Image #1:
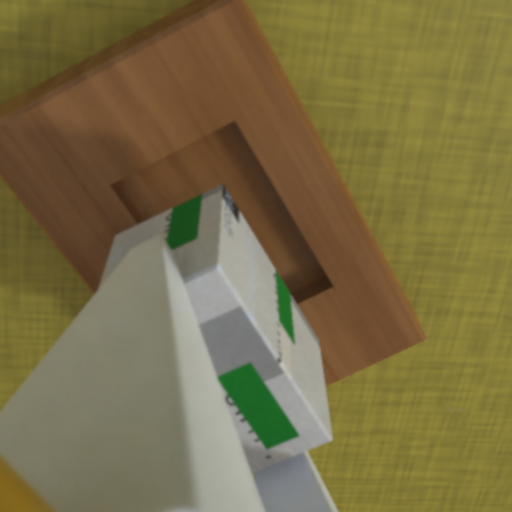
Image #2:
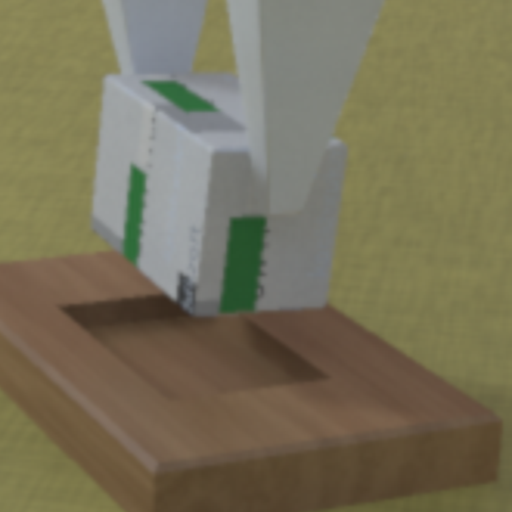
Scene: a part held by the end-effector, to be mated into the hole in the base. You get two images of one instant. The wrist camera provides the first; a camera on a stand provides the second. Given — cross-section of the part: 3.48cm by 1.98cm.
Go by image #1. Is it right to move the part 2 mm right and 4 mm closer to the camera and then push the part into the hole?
No. Tilt the part's back end 4° right, pivoting on its leading end. Then make that move, and guide it straight in.
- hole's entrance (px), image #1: [227, 238]
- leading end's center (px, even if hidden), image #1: [221, 288]
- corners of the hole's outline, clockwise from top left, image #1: [109, 185], [234, 120], [333, 286], [221, 341]
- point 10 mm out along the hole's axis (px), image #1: [230, 271]
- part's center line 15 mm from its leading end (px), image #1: [218, 347]
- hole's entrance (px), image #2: [189, 341]
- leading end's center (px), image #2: [204, 268]
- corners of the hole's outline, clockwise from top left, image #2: [56, 306], [206, 288], [332, 378], [169, 401]
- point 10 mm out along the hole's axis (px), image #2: [191, 272]
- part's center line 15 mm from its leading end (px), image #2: [215, 165]
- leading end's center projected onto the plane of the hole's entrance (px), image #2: [201, 332]
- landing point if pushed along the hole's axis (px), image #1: [219, 256]
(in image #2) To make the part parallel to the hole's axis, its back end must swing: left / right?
left
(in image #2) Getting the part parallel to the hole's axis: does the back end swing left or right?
left
